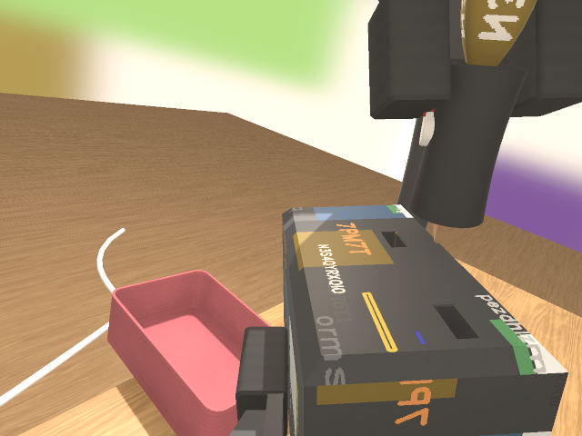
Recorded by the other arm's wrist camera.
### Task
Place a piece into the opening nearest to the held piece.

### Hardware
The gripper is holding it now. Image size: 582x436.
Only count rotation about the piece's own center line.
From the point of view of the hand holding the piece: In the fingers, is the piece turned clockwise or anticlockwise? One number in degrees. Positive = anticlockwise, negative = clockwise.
-19
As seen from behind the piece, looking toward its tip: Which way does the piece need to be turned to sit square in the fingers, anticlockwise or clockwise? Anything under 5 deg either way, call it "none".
Anticlockwise
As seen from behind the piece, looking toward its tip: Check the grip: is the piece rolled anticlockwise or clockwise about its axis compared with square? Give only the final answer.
Clockwise
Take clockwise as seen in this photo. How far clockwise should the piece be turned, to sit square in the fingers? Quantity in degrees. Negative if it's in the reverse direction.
-19
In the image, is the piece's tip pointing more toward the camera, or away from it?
Away
